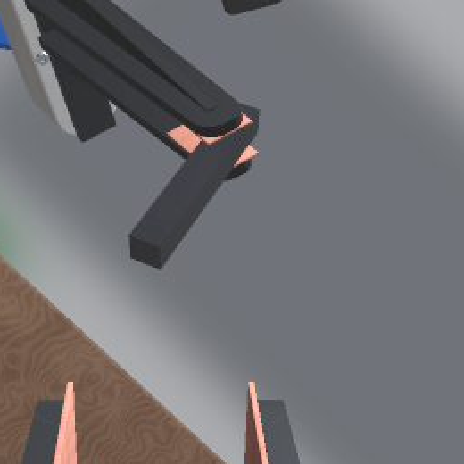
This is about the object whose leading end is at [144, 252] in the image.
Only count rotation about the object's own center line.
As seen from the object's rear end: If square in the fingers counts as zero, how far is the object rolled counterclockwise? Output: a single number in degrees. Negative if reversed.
14

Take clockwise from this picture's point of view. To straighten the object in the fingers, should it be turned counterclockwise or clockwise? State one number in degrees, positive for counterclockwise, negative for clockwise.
14

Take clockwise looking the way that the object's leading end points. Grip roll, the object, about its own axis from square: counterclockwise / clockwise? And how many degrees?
14 degrees counterclockwise
